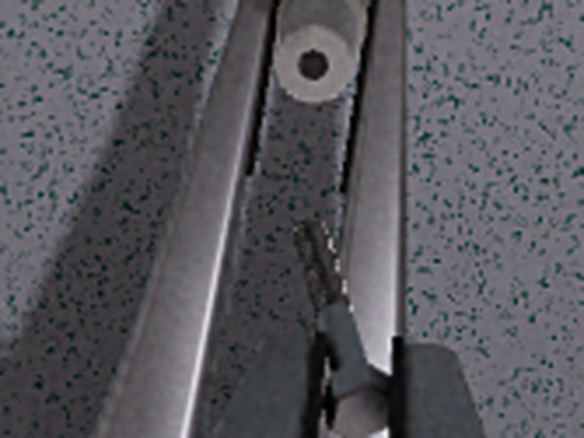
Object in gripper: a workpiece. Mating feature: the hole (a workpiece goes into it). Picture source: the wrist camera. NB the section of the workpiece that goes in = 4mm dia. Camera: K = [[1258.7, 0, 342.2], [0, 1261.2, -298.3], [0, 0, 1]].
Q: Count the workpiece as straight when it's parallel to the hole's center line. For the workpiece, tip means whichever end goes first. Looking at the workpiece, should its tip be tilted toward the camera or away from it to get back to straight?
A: away
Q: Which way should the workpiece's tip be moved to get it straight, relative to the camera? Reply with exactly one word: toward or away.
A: away
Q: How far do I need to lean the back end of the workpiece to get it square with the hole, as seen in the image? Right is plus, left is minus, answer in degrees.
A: -17°
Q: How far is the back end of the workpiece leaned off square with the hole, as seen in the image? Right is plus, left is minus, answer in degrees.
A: 17°
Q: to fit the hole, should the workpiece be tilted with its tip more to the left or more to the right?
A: right
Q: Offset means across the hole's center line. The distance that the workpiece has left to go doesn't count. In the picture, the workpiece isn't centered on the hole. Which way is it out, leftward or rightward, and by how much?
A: Rightward, 3.2 mm
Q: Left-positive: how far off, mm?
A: -3.2 mm
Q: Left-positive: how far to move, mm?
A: 3.2 mm
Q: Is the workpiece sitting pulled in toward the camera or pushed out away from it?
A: Pushed out away from the camera, 1.5 mm.
